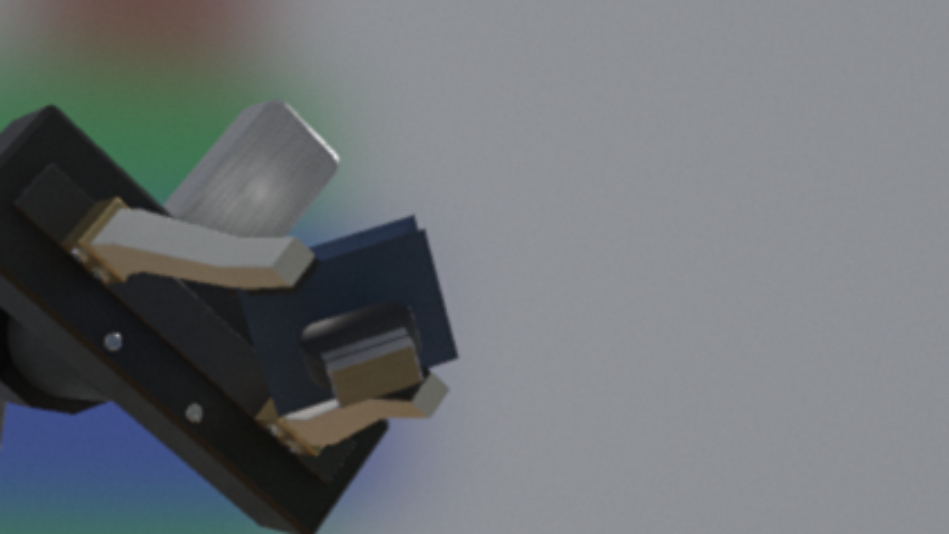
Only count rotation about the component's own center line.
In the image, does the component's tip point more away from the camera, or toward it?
Toward
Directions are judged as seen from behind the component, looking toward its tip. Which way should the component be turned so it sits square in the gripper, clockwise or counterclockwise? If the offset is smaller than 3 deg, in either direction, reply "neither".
Clockwise
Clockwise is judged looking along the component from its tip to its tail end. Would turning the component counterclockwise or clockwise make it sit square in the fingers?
Counterclockwise
